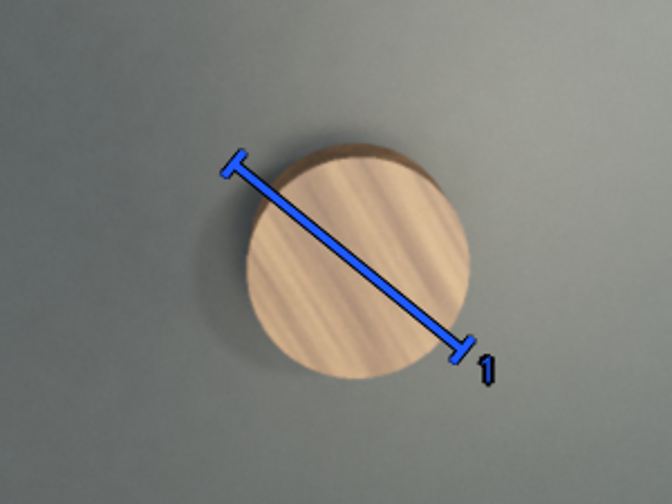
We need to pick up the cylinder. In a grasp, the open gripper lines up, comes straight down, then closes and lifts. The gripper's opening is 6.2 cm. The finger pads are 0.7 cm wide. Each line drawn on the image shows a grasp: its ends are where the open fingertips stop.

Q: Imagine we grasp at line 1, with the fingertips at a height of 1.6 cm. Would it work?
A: Yes
